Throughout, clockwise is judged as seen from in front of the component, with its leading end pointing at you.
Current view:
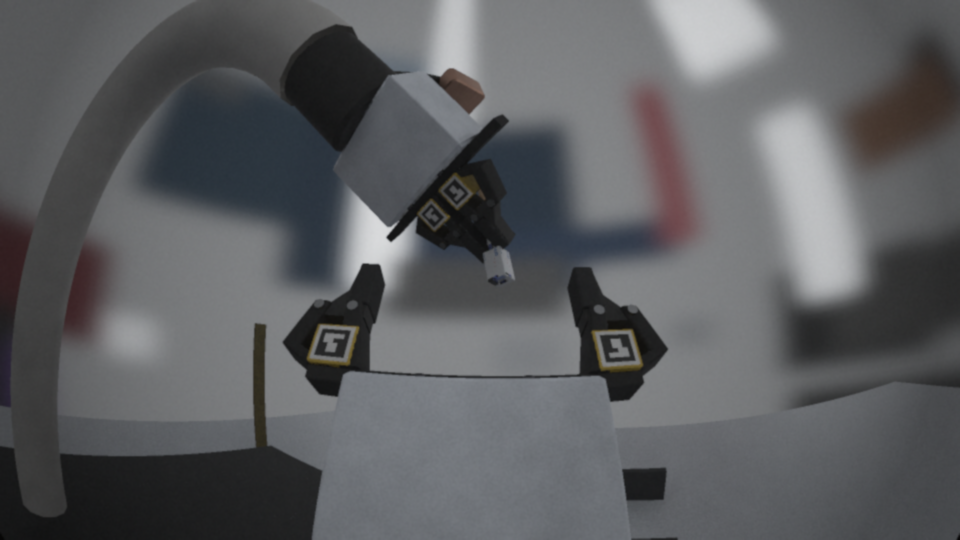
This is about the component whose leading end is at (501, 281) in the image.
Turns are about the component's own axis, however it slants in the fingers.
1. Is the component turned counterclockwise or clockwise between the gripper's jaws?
Clockwise
